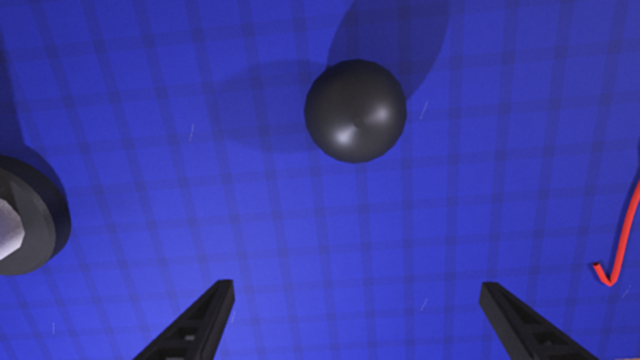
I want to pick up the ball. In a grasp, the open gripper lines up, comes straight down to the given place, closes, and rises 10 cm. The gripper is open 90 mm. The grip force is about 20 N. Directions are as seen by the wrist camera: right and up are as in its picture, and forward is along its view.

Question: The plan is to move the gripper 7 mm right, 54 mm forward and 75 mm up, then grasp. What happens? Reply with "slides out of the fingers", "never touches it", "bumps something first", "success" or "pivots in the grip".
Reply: slides out of the fingers

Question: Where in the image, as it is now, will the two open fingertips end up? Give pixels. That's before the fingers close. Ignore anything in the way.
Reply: [272, 112] and [447, 112]

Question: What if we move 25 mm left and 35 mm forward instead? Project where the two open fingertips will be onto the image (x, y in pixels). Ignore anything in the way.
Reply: [198, 266] and [391, 268]
